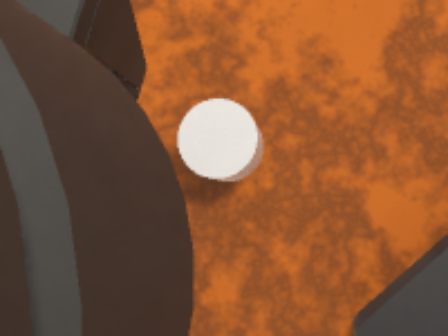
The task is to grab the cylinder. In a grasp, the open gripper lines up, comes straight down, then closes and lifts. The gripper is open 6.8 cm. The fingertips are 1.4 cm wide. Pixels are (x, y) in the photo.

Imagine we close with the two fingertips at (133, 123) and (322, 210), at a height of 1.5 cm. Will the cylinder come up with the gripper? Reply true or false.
true
